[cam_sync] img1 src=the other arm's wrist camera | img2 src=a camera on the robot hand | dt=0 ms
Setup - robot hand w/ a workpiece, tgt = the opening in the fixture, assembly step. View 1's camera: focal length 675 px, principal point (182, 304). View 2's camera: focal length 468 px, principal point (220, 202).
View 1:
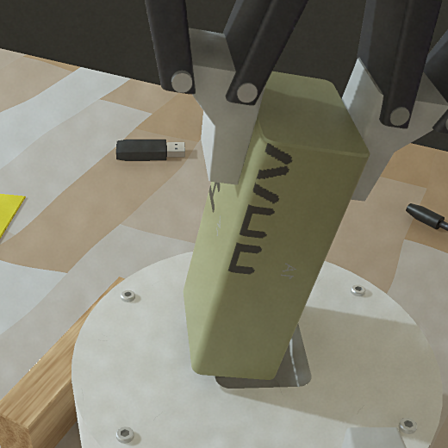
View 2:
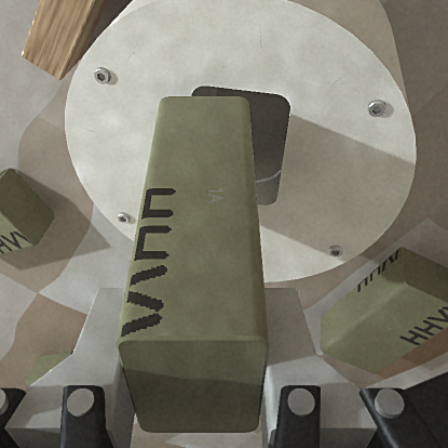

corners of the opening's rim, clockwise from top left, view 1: (205, 294), (290, 292), (314, 386), (216, 389)

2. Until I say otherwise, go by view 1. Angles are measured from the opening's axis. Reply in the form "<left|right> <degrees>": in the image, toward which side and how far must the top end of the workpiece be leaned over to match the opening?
left 10

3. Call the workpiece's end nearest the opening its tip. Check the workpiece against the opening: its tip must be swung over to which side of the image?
Right
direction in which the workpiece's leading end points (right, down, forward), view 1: [-0.19, 0.73, 0.66]

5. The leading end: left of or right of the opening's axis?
left

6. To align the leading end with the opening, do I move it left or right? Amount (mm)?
right, 10.0 mm
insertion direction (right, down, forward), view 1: [-0.01, 0.74, 0.67]
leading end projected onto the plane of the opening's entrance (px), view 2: (207, 146)
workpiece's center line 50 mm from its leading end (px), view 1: (268, 208)
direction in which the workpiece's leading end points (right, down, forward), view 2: [0.00, -0.68, 0.73]
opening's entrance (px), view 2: (237, 150)
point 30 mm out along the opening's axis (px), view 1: (264, 267)

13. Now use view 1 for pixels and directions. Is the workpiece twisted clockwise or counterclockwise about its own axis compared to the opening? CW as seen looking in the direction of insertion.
counterclockwise

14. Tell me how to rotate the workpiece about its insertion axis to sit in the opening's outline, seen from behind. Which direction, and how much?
Clockwise, 2 degrees
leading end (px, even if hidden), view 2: (205, 151)
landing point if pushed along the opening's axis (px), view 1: (226, 337)
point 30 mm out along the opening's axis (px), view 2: (220, 211)
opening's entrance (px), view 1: (256, 337)

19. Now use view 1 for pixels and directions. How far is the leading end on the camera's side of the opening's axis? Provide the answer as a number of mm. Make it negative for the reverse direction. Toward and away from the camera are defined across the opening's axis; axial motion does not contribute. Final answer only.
+1.6

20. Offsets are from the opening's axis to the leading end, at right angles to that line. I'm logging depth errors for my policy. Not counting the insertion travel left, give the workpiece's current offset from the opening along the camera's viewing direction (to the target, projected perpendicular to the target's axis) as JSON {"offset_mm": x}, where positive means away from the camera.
{"offset_mm": -1.6}
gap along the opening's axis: 2.8 mm
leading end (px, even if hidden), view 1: (226, 331)

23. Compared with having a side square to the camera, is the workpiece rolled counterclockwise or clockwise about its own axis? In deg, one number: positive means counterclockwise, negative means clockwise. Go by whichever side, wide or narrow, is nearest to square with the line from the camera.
+20
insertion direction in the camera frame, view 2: [0.18, -0.66, 0.73]

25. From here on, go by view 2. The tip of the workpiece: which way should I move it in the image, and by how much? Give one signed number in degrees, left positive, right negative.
-10°

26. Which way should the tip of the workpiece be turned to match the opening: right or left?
Right
